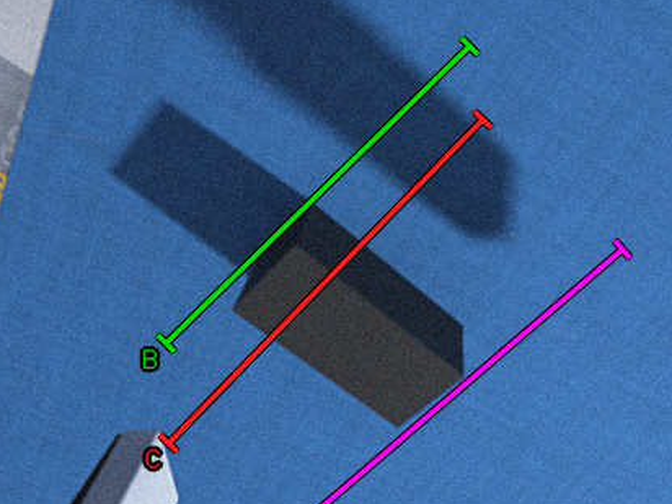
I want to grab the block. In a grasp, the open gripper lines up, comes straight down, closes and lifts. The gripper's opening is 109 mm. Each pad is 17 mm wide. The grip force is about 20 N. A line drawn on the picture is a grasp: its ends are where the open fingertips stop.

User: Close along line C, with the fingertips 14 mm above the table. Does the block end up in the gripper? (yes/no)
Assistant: yes
